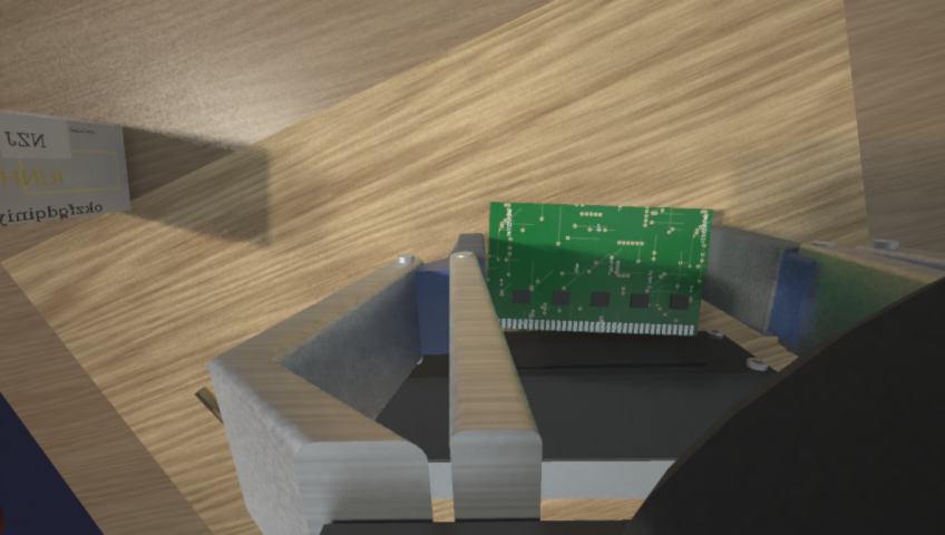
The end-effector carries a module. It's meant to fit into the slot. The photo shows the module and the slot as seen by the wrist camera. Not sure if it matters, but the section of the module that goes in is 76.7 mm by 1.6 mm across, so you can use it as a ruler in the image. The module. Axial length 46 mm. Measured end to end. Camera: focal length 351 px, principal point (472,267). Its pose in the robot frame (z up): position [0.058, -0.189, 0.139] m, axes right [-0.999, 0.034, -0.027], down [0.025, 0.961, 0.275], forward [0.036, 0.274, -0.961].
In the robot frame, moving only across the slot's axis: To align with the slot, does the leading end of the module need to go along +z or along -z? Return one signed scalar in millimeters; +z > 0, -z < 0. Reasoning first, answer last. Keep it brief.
Move right ≈ 0.8 mm, along [-0.95, 0.00, 0.31]
Move to the far side ≈ -11.8 mm, along [-0.31, 0.00, -0.95]
z: 0.8 × 0.31 + -11.8 × -0.95 = 11.5 mm
Final answer: 11.5
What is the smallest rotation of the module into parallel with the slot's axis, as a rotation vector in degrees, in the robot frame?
[-7, 0, 4]
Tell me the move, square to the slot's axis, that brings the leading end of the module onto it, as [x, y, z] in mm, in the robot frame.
[2.8, 0.0, 11.5]
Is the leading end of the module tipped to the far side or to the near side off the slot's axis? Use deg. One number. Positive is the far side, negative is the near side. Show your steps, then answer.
Leading end at (589,331)
30 mm back along its center line: (596,250)
If it were straight, that would be at (594,251)
The difference has a component of 2.7 px to the far side
At about 0.65 px/mm, that's 2.7 / 0.65 = 4.2 mm
Its tail end leans asin(4.2 / 30) = 8° that way, so its leading end points to the near side
Final answer: -8
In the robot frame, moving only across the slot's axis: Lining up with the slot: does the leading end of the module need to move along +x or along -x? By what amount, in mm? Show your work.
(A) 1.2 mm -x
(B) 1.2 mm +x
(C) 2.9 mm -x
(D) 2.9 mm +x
Move right ≈ 0.8 mm, along [-0.95, 0.00, 0.31]
Move to the far side ≈ -11.8 mm, along [-0.31, 0.00, -0.95]
x: 0.8 × -0.95 + -11.8 × -0.31 = 2.9 mm
Final answer: D
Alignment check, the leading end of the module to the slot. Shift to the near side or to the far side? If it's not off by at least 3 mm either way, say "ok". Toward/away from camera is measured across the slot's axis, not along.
Near side
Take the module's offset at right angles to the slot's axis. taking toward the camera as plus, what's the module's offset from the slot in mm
-11.8 mm
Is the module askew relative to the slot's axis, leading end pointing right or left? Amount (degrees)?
1 degree left
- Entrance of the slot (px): (590,366)
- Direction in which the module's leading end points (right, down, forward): [-0.03, 0.99, 0.16]
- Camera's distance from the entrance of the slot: 13.0 cm
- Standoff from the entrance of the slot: 7.1 mm
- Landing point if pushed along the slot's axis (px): (588,349)
